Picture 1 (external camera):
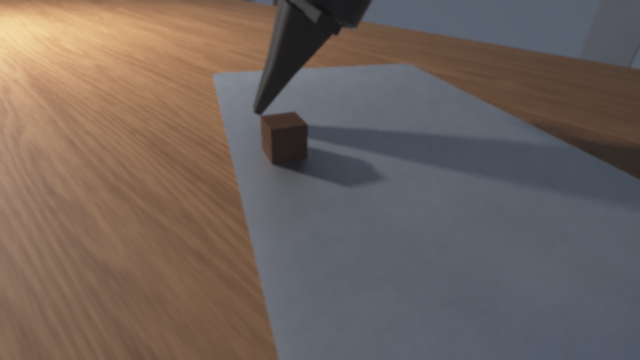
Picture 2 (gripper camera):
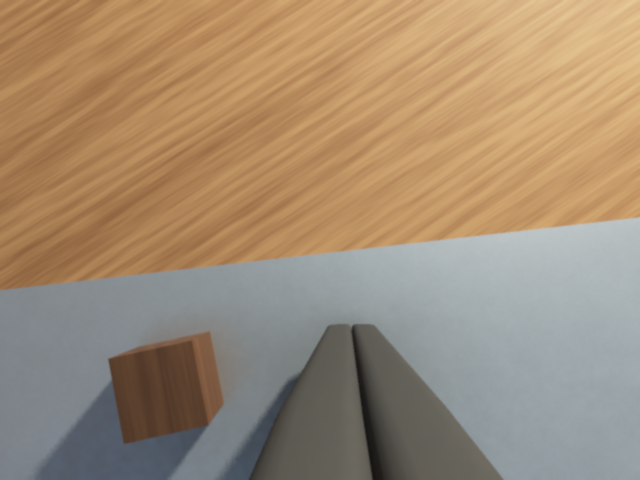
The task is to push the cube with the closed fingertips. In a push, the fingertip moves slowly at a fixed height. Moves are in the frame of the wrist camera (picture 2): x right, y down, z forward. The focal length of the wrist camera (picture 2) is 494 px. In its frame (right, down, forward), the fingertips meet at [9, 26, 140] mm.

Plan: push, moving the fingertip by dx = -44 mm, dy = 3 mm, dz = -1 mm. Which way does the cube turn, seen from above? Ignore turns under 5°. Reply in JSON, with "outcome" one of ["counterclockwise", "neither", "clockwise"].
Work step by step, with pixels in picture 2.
The push goes from [351, 330] to [194, 340].
In picture 2, it goes mostly left.
The center of mass is at [170, 382].
The push's line passes above the center of mass.
Pushing left, above the center of mass, turns it counterclockwise.
Answer: {"outcome": "counterclockwise"}
